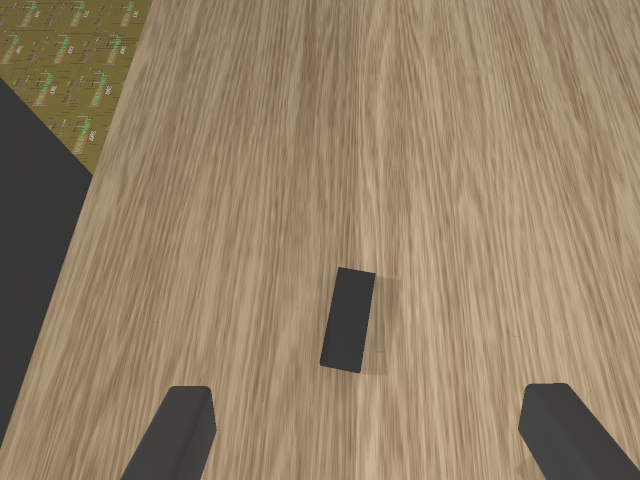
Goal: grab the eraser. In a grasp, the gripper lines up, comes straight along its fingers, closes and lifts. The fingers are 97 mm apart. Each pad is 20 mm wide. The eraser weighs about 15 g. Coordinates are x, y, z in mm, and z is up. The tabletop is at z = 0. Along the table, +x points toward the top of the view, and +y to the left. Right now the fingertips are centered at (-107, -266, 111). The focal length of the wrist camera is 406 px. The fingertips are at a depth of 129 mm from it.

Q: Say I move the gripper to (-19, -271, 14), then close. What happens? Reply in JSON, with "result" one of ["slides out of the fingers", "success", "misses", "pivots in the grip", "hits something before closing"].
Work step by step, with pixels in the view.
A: Open fingertips: (279, 264) and (434, 261)
Their height above the table: 14 mm
Way in: clear.
The fingers overlap it by 8 mm from their tips.
Width at the pads: 24 mm
Once gripped, the pads press on it about 10° from head-on.
Weight: about 15 g
Center of mass: (348, 318)
The pads can hold that.
Answer: {"result": "success"}

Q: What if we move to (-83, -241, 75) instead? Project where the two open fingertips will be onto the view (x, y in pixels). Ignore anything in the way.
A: (184, 351) and (412, 349)

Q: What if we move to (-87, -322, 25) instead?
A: (366, 374) and (552, 372)
